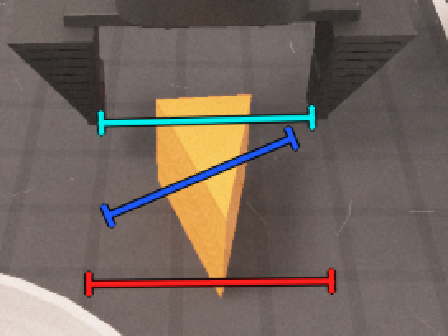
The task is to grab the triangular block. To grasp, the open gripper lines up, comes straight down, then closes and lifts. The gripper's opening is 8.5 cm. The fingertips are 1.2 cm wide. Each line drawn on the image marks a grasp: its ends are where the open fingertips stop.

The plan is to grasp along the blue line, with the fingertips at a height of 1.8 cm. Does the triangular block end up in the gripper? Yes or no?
Yes
